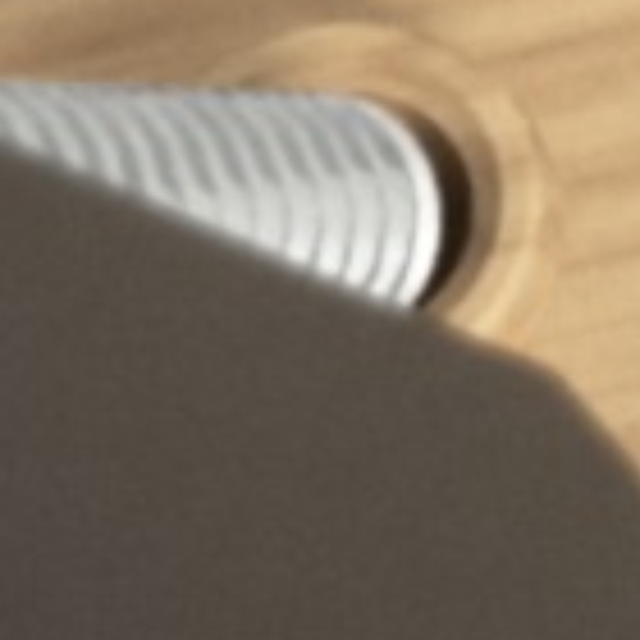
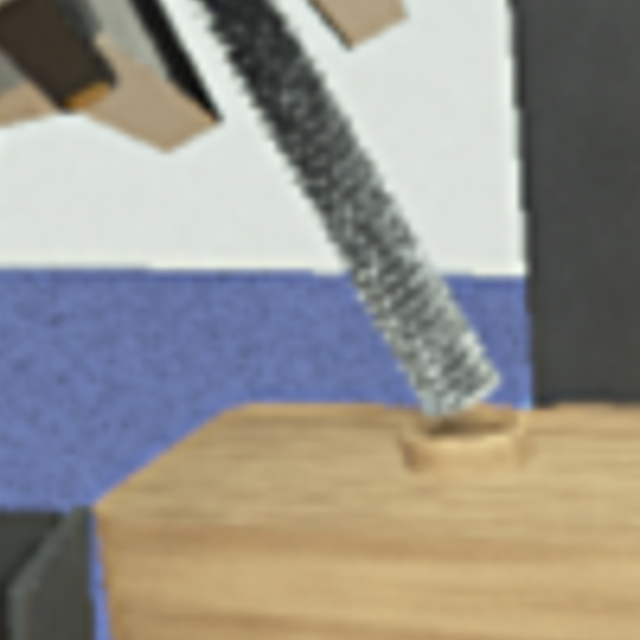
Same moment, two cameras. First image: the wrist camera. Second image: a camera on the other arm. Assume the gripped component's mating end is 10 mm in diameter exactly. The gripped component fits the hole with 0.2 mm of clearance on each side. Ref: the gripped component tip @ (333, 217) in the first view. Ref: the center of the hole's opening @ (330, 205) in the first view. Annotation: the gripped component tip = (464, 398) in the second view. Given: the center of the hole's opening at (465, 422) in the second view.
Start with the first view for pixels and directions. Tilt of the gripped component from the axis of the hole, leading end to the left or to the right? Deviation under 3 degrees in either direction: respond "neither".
Right
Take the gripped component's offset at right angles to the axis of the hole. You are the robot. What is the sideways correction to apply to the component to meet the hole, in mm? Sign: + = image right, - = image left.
-0.9 mm
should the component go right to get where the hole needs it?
no
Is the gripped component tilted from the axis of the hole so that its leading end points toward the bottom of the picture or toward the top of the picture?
Up
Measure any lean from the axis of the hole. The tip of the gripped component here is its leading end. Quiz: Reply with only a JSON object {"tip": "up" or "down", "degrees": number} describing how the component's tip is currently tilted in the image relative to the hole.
{"tip": "up", "degrees": 10}
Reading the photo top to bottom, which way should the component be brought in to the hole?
Toward the top
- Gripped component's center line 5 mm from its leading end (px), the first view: (253, 217)
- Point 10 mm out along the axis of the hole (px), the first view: (260, 135)
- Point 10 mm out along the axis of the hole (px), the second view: (459, 341)
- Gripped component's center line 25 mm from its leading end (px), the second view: (359, 216)
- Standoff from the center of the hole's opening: 3.6 mm
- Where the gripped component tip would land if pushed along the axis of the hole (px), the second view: (466, 427)
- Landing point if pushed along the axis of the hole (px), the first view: (357, 241)
